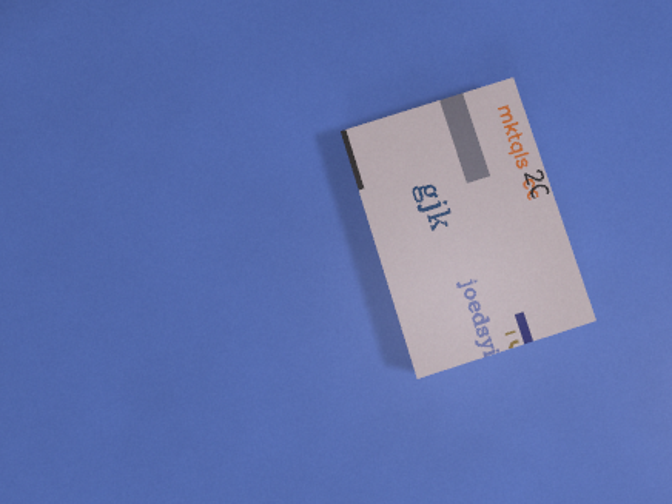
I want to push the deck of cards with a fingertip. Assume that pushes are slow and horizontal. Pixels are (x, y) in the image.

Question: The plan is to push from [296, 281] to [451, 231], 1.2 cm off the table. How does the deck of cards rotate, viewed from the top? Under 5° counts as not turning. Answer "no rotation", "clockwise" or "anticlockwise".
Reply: no rotation
